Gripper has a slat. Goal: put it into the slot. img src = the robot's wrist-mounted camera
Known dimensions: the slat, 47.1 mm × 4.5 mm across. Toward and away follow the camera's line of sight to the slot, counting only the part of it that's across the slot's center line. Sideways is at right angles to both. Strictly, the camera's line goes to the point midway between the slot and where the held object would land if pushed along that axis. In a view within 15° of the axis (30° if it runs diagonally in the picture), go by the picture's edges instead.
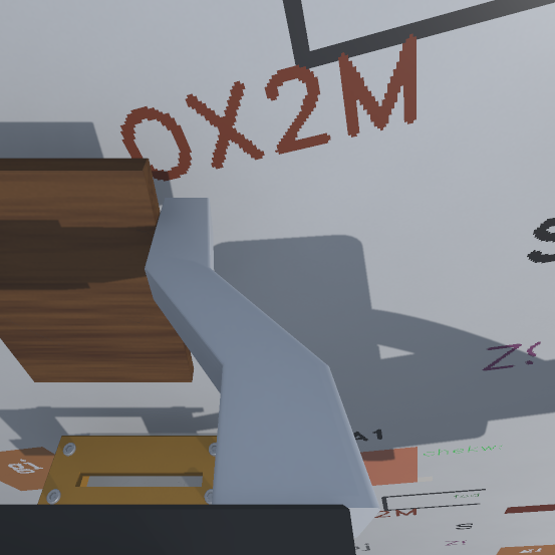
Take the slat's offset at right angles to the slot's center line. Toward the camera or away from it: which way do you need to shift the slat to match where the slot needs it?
Toward
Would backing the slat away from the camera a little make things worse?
Yes
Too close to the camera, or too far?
Too far.
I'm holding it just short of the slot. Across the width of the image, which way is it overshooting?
To the right.
